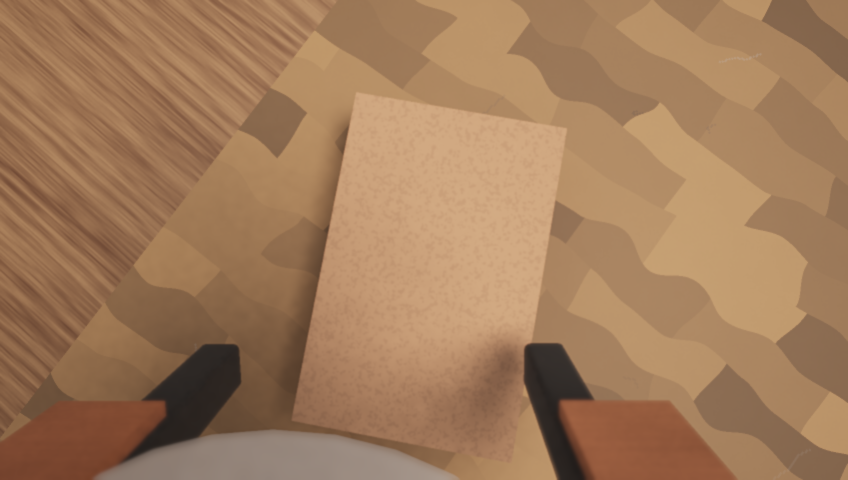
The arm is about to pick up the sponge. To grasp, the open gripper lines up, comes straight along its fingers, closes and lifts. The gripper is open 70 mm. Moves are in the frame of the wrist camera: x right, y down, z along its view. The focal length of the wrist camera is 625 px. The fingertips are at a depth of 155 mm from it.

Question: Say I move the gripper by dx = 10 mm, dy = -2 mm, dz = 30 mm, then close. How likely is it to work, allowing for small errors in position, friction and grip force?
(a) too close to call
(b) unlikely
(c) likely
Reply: c
